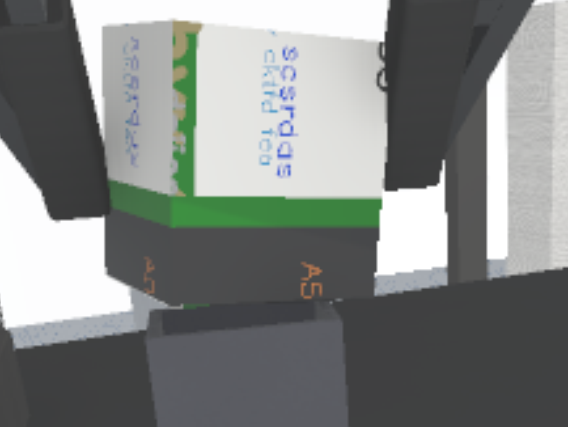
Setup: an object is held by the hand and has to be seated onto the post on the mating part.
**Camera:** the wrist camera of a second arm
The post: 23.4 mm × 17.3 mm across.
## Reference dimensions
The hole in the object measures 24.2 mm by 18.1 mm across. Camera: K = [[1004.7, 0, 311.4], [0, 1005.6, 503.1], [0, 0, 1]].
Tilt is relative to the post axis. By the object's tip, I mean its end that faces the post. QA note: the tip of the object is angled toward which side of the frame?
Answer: Left
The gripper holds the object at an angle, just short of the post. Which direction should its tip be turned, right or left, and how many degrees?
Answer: Right, 8 degrees
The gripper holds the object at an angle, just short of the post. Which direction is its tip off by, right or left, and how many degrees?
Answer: Left, 8 degrees
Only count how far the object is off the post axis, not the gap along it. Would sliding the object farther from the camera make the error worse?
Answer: Yes
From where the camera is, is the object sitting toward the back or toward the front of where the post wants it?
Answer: back
